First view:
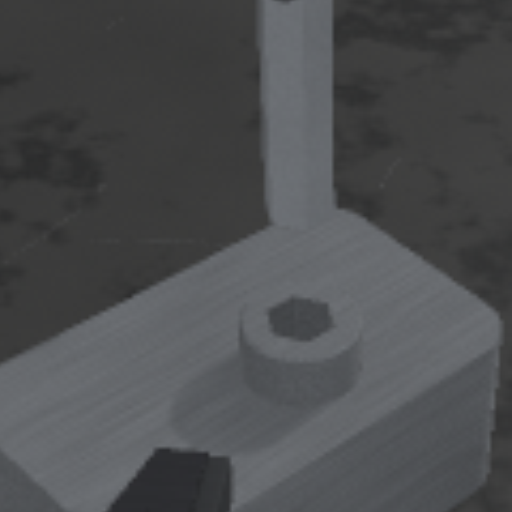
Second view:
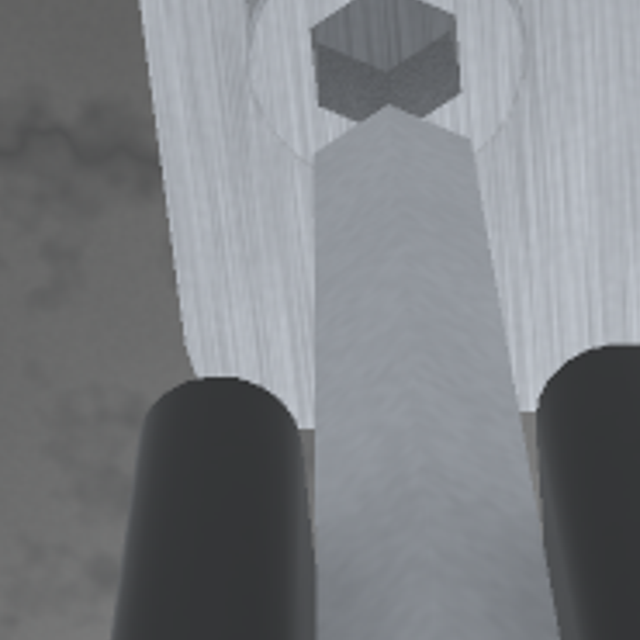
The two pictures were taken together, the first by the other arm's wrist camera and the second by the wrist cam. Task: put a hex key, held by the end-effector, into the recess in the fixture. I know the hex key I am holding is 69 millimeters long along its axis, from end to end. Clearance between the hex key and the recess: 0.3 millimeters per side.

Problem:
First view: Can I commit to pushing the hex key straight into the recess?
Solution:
Yes. It's lined up and straight, so guide it straight in.
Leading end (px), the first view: (299, 212)
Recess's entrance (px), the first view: (300, 318)
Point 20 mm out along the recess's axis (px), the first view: (298, 198)
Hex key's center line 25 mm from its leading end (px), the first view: (295, 39)
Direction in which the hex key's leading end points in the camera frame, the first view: [-0.08, 0.71, 0.70]
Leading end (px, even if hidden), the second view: (395, 183)
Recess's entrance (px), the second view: (386, 60)
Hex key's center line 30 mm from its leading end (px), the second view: (423, 495)
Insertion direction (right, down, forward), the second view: [0.05, -0.38, 0.93]
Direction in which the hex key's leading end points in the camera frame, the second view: [0.05, -0.37, 0.93]
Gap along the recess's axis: 18 mm
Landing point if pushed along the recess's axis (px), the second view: (384, 60)
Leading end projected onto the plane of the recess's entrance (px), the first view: (301, 319)
